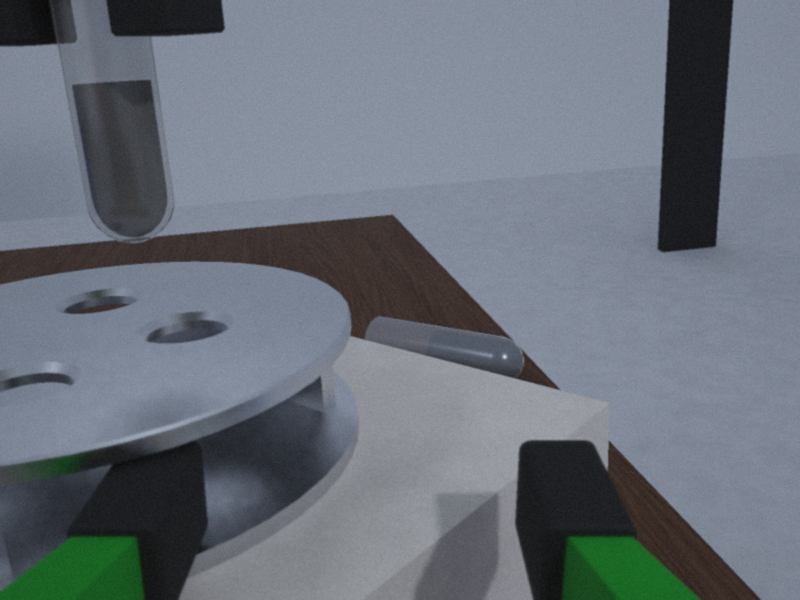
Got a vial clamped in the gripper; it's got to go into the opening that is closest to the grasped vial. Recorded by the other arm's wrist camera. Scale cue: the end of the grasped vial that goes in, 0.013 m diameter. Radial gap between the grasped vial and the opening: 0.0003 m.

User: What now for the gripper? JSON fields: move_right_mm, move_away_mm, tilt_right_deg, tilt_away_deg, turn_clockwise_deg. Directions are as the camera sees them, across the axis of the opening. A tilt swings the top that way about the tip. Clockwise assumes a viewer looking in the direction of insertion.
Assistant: {"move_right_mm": 5.5, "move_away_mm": 3.7, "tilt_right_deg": 0, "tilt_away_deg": 0, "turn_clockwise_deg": 0}
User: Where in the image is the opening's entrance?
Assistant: [186, 326]
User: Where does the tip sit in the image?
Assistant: [137, 241]
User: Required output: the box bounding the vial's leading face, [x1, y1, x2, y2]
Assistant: [128, 239, 145, 243]
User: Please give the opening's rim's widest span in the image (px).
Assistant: 83 px
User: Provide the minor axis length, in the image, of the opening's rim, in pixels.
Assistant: 25 px
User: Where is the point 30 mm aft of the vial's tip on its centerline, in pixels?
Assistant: [104, 38]
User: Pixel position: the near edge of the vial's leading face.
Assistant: [137, 242]
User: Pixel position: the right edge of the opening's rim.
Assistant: [226, 320]
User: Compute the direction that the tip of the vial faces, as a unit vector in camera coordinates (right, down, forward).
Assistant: [0.05, 0.95, 0.30]
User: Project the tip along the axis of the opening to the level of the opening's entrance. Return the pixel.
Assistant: [153, 338]
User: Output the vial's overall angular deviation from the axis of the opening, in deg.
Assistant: 0.0 deg
